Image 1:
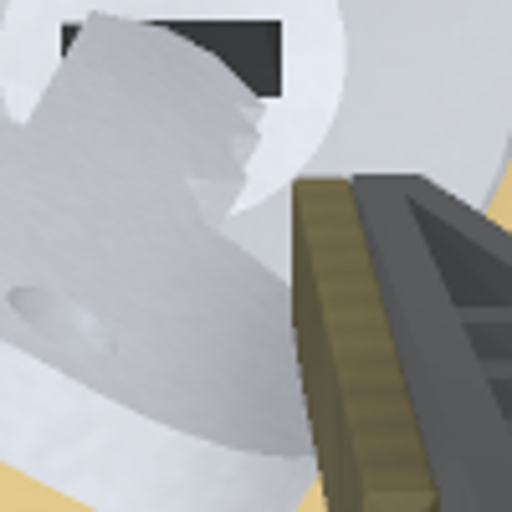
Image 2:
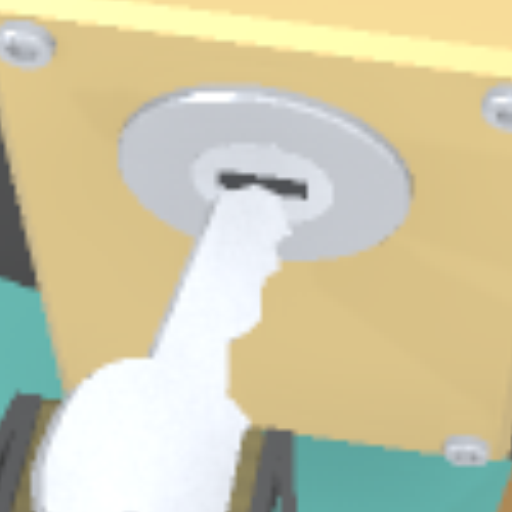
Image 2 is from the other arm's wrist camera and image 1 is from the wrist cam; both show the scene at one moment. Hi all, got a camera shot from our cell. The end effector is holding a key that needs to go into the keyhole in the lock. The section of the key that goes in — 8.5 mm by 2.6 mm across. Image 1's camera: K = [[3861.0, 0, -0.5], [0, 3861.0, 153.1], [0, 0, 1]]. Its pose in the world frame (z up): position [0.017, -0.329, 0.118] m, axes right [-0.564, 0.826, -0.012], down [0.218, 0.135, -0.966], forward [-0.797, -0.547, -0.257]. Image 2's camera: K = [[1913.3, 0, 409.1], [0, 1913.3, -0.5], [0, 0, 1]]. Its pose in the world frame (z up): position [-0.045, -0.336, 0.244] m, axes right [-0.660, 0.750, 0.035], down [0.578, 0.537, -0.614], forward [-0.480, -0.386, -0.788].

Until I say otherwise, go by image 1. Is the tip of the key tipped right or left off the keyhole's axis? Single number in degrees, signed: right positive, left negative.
9
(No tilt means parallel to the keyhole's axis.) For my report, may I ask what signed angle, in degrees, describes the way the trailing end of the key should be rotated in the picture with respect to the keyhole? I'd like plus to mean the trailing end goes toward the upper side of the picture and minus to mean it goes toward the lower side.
+2°
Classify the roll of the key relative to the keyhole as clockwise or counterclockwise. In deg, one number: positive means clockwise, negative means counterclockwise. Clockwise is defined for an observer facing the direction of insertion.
29
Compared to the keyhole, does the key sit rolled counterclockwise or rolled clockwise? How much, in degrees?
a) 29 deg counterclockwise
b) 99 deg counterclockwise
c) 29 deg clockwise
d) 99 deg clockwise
c
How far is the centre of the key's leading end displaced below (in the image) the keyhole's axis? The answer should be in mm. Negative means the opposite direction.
0
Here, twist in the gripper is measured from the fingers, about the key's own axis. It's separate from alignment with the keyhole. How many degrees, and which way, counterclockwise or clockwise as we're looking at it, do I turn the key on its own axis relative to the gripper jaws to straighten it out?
28 degrees counterclockwise
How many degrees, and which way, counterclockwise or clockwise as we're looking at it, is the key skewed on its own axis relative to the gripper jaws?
28 degrees clockwise
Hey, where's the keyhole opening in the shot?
(172, 59)
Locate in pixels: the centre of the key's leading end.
(176, 68)
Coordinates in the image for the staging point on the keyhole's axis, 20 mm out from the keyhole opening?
(189, 186)
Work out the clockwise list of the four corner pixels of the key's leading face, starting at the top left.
(164, 27), (217, 57), (188, 109), (134, 79)
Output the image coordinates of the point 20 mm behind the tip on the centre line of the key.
(110, 210)
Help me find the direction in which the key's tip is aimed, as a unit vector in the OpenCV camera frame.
[0.16, -0.28, 0.95]
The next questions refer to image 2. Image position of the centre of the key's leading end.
(262, 194)
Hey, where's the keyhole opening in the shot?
(262, 184)
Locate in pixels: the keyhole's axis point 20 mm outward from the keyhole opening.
(224, 363)
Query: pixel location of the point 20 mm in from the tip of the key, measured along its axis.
(192, 370)
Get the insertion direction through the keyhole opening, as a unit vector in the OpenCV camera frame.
[0.13, -0.78, 0.61]
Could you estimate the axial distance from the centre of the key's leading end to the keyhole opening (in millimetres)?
1
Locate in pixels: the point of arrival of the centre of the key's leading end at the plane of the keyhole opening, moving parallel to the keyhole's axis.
(263, 185)
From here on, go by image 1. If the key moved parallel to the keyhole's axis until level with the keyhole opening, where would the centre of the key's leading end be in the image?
(175, 62)
